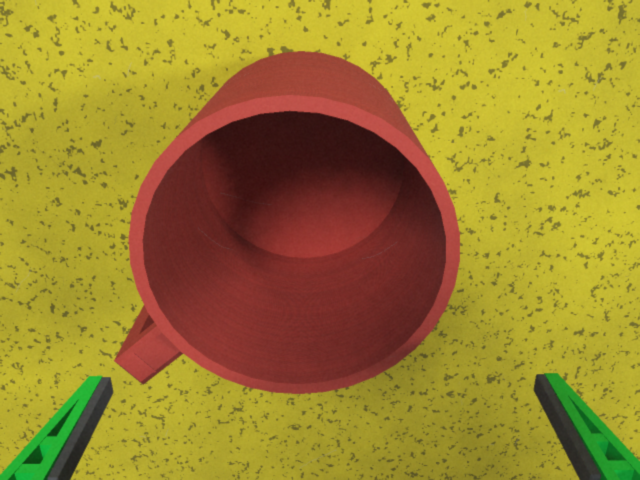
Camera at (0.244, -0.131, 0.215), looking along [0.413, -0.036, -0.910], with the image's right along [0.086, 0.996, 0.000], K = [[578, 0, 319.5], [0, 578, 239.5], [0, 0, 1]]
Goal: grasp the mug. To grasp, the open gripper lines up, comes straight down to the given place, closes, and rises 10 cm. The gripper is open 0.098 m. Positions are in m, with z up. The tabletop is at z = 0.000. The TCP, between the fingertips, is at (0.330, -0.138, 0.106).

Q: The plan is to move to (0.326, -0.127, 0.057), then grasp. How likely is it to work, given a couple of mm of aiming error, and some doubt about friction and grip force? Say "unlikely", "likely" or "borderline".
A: unlikely

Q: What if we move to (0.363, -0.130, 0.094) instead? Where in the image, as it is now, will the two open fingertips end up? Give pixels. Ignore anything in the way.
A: (182, 450) and (539, 448)

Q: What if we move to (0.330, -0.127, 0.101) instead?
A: (164, 367) and (573, 364)

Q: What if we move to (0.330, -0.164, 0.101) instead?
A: (11, 379) and (417, 376)

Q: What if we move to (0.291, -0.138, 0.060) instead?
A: (134, 166) and (487, 163)

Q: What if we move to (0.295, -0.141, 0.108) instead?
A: (52, 256) and (531, 253)

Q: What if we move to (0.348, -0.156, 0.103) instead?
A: (63, 440) and (452, 438)

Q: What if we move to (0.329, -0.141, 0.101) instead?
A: (104, 365) and (512, 363)
